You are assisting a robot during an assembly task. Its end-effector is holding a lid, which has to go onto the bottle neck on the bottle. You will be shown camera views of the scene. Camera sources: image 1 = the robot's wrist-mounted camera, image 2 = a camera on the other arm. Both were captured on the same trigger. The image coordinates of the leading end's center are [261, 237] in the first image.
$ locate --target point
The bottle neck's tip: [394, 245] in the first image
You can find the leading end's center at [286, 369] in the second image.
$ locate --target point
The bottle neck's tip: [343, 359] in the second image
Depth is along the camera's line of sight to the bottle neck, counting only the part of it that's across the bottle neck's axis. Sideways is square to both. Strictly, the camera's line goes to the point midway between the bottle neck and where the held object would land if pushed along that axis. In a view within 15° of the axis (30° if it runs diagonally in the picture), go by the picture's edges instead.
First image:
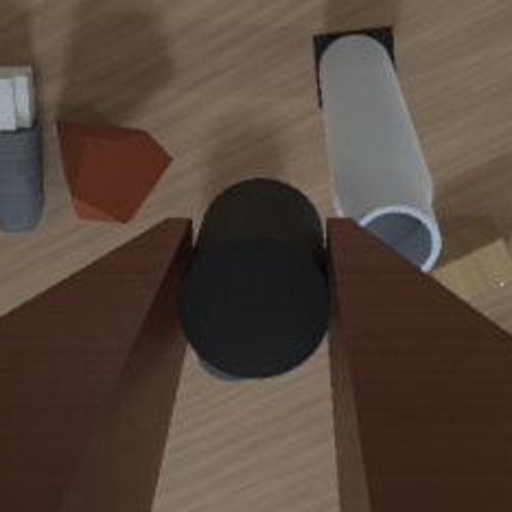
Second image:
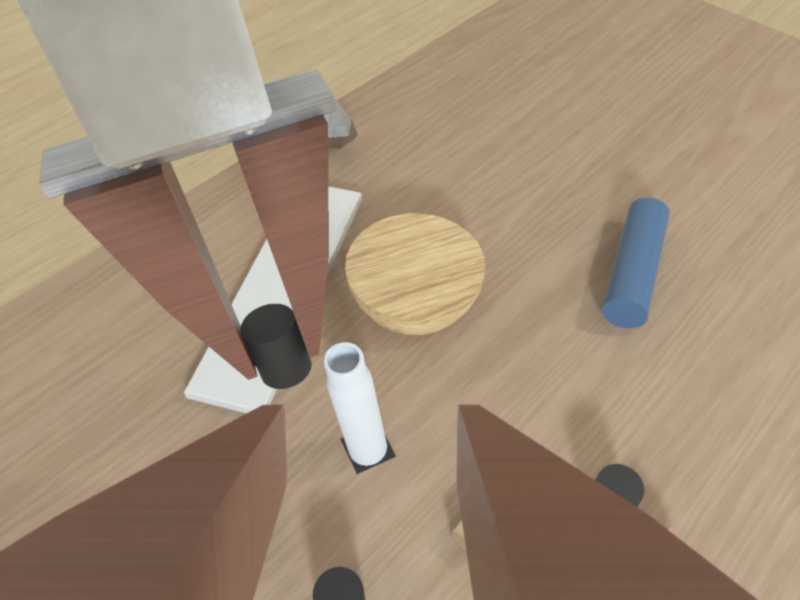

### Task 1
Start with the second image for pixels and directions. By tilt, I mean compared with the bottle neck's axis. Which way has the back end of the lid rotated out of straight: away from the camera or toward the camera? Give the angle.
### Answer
Away from the camera, 11°
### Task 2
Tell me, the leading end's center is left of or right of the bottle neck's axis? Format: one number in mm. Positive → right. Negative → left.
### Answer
-23.9
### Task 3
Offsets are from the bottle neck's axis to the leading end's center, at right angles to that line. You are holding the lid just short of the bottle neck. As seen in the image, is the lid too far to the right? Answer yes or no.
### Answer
No
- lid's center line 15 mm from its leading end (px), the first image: [258, 271]
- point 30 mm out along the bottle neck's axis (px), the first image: [419, 357]
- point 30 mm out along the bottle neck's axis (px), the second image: [332, 319]
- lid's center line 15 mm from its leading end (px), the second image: [276, 345]
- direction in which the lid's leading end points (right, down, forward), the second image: [0.15, 0.72, 0.68]
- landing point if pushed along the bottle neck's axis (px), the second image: [287, 371]
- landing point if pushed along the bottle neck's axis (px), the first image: [262, 230]
